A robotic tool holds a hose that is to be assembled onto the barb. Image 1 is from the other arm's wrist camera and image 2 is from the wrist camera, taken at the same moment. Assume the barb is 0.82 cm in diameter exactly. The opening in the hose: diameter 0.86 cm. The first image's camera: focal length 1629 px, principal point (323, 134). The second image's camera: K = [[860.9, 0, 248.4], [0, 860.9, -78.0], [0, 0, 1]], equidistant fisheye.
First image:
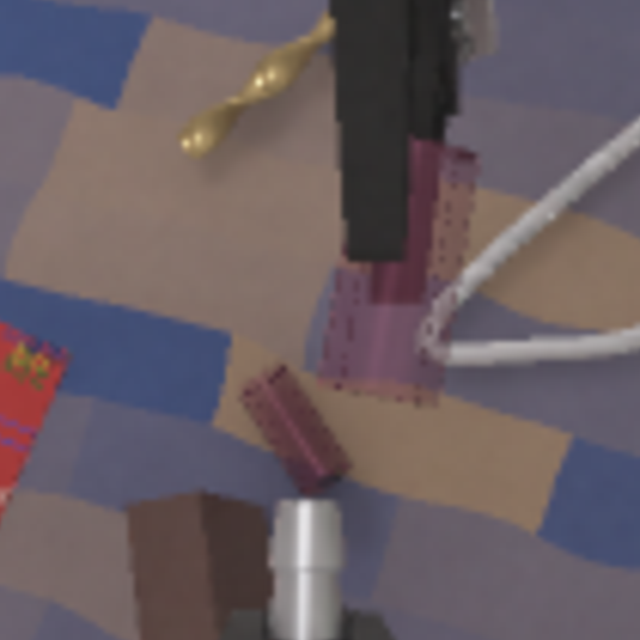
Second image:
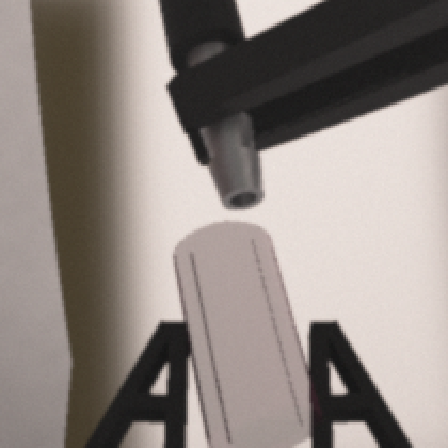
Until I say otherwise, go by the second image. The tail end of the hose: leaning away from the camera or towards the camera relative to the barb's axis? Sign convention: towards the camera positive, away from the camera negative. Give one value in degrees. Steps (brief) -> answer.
If it were straight, the hose would be seen about 63° from end-on
It's seen about 54° from end-on
Its tail end leans 63 - 54 = 9° towards the camera, so its leading end points away from the camera
So: 9
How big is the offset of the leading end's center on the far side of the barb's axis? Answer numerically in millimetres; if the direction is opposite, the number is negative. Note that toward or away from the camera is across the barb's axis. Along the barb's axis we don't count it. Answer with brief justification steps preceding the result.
The second image: leading end at (222, 250), barb at (243, 199)
The first image: leading end at (377, 396), barb at (308, 502)
Let g be the gap along the axis, d the offset away from the second image's camera, and s the offset to the right in the second image
s ≈ -4.4 mm
In the second image it looks 6.2 mm out along the axis: 0.87 g + 0.49 d + 0.01 s = 6.2
In the first image it looks 7.4 mm across the axis (right is positive): -1.0 d - 0.09 s = 7.4
Solving: g = 11.1 mm, d = -7.0 mm
So: -7.0
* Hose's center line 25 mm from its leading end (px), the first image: (416, 171)
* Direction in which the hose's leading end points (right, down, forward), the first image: [-0.18, 0.97, -0.13]
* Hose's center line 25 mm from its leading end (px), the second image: (260, 414)
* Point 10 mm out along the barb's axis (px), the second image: (257, 258)
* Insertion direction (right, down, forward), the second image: [-0.20, -0.65, 0.73]
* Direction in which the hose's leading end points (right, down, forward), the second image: [-0.19, -0.51, 0.84]
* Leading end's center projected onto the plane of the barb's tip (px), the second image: (207, 182)
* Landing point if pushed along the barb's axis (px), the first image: (376, 500)
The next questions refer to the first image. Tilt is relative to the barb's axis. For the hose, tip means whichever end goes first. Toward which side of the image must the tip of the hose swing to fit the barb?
Right
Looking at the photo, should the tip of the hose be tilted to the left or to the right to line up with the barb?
To the right.
